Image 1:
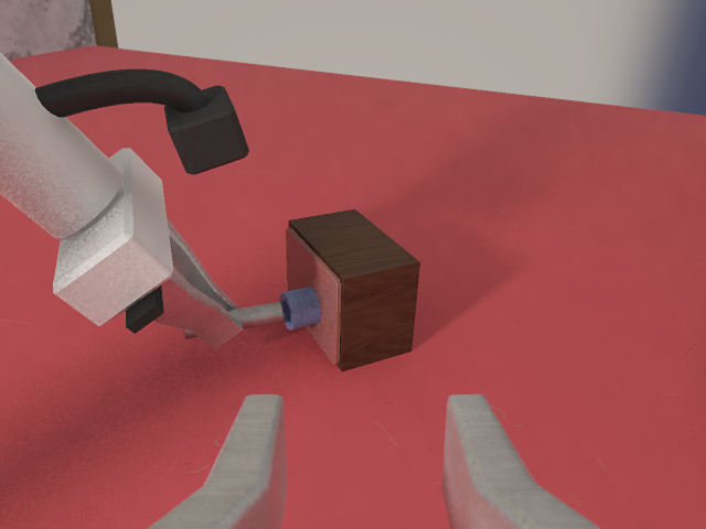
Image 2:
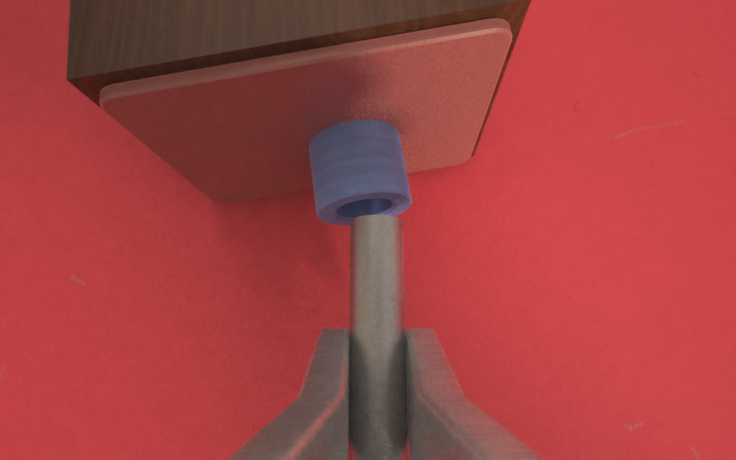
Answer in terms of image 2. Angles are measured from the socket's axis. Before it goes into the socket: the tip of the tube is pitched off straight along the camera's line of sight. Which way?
Toward the lens
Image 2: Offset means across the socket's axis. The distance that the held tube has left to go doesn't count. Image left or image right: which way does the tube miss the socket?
Image right
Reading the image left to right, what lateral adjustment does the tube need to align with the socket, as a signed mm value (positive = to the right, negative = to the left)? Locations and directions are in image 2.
-2 mm
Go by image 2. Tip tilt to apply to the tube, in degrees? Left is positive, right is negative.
+8°
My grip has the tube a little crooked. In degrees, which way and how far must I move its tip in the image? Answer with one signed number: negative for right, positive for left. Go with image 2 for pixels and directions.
8°
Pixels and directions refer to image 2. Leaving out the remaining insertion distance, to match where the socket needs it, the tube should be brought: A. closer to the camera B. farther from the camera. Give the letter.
B
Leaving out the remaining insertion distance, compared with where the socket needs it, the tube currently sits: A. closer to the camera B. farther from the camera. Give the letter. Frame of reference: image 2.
A
